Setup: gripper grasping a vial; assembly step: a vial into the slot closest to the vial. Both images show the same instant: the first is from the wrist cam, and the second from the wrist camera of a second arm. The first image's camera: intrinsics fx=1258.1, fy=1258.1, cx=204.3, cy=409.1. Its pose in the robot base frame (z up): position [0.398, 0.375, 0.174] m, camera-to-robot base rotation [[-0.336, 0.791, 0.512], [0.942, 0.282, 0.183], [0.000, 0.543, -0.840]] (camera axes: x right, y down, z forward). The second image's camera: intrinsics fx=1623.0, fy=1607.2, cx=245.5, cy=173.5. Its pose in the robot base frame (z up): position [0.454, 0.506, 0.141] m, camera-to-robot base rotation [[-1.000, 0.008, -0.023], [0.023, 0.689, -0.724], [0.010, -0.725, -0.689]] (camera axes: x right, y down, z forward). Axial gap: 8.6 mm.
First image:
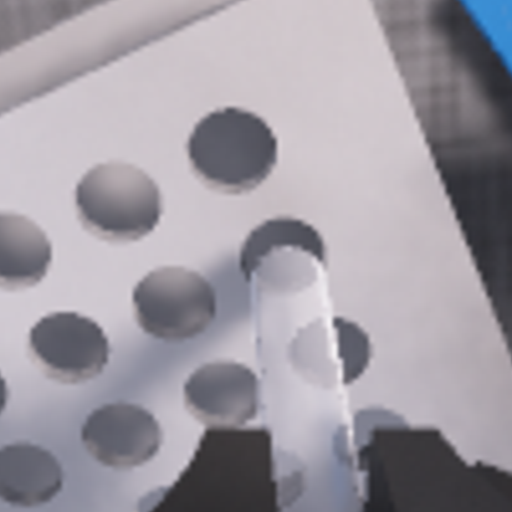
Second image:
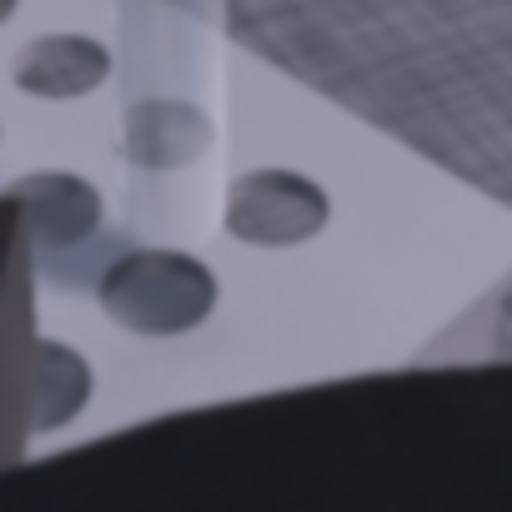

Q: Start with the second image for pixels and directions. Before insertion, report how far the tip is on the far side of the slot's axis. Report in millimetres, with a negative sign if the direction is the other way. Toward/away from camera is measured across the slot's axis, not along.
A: 1
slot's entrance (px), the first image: [283, 257]
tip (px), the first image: [287, 277]
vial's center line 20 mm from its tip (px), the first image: [297, 364]
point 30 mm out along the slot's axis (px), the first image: [298, 385]
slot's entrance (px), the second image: [158, 291]
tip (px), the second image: [173, 219]
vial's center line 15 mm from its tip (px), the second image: [169, 89]
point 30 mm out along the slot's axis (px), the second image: [147, 31]
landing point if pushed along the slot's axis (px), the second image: [175, 286]
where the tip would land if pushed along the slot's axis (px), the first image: [283, 245]
